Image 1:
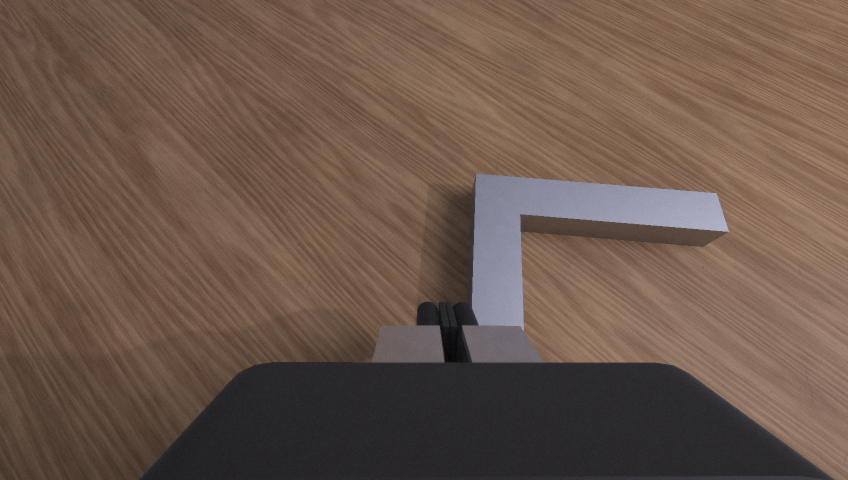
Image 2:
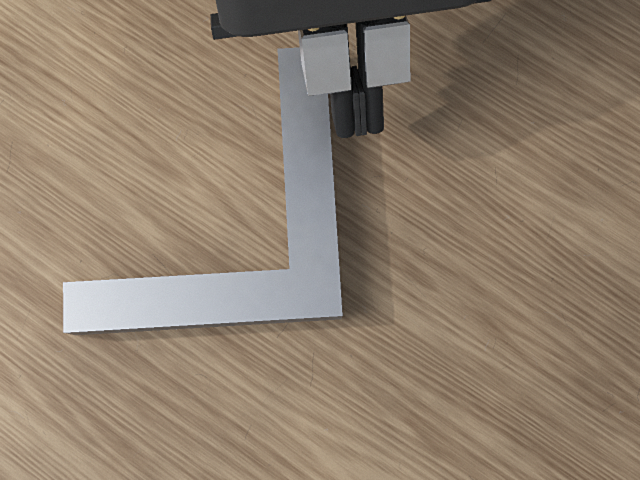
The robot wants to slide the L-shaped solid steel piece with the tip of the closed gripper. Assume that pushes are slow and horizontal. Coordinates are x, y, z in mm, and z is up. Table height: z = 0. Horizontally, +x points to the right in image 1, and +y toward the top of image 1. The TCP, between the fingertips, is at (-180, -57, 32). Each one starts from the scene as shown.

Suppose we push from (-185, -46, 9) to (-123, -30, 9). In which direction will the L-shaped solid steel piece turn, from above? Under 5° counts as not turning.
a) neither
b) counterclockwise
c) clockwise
b

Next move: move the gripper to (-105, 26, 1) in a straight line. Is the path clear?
No

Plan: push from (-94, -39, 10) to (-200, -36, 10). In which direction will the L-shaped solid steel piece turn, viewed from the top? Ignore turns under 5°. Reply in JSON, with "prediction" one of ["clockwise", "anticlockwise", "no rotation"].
{"prediction": "clockwise"}

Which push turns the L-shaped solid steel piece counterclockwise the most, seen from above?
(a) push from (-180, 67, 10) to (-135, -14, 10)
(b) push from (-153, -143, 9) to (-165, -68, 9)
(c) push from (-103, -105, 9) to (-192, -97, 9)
(a)

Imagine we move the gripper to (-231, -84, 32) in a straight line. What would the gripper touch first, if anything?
Nothing

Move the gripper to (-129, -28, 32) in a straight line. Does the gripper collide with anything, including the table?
No
